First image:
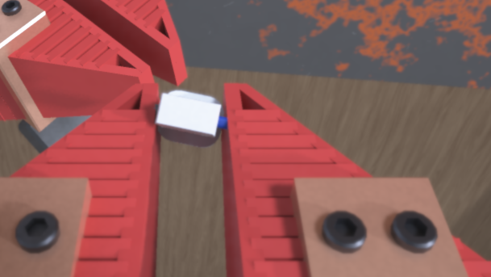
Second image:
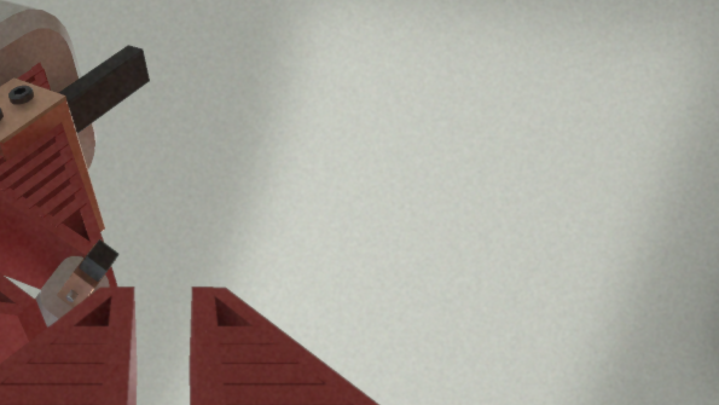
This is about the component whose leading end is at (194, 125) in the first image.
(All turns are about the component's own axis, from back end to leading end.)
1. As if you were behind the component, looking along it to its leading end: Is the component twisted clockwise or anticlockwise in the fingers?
clockwise
